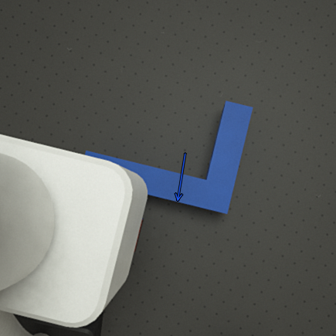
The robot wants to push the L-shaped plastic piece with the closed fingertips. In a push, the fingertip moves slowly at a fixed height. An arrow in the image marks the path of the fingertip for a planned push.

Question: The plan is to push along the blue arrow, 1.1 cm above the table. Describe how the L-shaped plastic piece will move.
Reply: It slides along with almost no turn.
